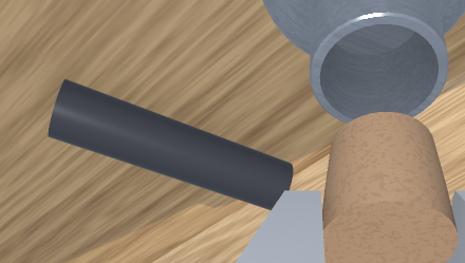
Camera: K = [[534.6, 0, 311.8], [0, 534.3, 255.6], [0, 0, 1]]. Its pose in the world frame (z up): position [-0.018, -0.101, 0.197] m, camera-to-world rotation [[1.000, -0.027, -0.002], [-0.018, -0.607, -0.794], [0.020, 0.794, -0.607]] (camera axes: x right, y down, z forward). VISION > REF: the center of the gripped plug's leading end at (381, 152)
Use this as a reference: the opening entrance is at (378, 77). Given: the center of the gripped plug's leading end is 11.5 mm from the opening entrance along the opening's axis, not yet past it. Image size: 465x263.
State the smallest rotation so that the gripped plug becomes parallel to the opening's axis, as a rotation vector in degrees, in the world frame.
[2, 1, 0]
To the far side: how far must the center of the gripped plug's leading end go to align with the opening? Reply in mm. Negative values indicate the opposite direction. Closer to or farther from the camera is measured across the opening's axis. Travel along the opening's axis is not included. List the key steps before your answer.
Leading end at (381, 152), opening at (378, 77)
Gap along the axis ≈ 11.5 mm
Pushed straight in, it lands at (378, 111)
Its miss has a component of 33.7 px to the far side
Scale that way ≈ 4.02 px/mm
Offset = 33.7 / 4.02 = 8.4 mm
Answer: -8.4
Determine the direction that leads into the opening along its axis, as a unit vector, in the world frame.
[0.03, 0.07, -1.00]
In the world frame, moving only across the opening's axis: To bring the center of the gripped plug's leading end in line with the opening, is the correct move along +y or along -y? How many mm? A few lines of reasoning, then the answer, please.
Move right ≈ 0.6 mm, along [0.99, 0.15, 0.04]
Move to the far side ≈ -8.4 mm, along [0.15, -0.99, -0.07]
y: 0.6 × 0.15 + -8.4 × -0.99 = 8.4 mm
Answer: 8.4 mm +y
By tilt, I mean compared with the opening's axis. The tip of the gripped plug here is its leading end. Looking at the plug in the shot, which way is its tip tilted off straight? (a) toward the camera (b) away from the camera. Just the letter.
b
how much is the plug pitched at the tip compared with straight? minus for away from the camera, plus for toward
-2°
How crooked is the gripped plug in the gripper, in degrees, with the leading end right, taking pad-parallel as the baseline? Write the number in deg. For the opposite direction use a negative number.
2
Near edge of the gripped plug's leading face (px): (378, 112)
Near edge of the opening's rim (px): (374, 24)
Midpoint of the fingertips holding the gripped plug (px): (384, 231)
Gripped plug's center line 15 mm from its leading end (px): (385, 213)
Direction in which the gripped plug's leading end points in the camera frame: [0.03, -0.82, 0.57]
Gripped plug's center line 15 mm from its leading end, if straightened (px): (387, 214)
